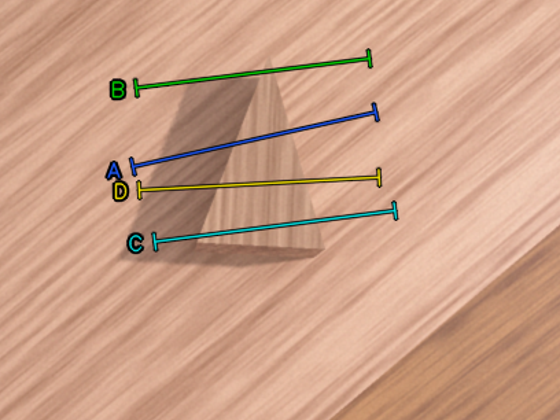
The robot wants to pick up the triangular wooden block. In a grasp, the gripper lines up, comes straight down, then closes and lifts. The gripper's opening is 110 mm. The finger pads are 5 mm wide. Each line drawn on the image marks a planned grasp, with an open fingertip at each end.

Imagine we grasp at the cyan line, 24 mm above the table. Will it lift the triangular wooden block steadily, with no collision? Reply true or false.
true
